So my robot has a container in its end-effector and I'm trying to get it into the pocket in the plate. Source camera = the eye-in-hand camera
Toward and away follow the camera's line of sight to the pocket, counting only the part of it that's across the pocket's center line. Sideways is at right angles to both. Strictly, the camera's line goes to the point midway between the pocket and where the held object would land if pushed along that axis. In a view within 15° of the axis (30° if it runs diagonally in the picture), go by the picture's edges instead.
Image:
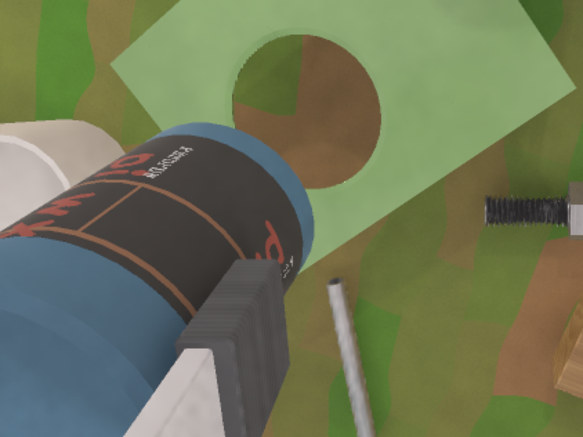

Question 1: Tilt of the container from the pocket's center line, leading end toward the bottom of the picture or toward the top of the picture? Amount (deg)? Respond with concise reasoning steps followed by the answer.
Leading end at [225, 209]
50 mm back along its center line: [93, 341]
If it were straight, that would be at [81, 297]
The difference has a component of 45.8 px toward the bottom of the picture
At about 5.67 px/mm, that's 45.8 / 5.67 = 8.1 mm
Its back end leans asin(8.1 / 50) = 9° that way, so its leading end points toward the top of the picture
Final answer: Up, 9°
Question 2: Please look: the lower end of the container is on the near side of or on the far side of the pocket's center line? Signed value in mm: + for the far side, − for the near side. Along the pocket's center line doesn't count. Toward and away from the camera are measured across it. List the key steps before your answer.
Leading end at [225, 209], pocket at [304, 114]
Gap along the axis ≈ 43.3 mm
Pushed straight in, it lands at [292, 168]
Its miss has a component of 36.9 px to the far side
Scale that way ≈ 2.86 px/mm
Offset = 36.9 / 2.86 = 12.9 mm
Final answer: 12.9
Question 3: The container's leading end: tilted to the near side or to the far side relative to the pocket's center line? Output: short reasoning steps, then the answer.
Leading end at [225, 209]
50 mm back along its center line: [93, 341]
If it were straight, that would be at [81, 297]
The difference has a component of 17.8 px to the far side
At about 4.58 px/mm, that's 17.8 / 4.58 = 3.9 mm
Its back end leans asin(3.9 / 50) = 4° that way, so its leading end points to the near side
Final answer: Near side
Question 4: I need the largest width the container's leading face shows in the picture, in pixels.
179 px
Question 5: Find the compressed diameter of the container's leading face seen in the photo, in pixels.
138 px
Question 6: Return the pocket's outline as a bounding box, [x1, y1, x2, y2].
[230, 34, 380, 190]
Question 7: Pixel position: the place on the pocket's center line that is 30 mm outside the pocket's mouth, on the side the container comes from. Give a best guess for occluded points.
[262, 131]
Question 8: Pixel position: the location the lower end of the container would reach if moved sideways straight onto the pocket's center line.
[238, 141]
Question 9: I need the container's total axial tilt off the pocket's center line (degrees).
10°
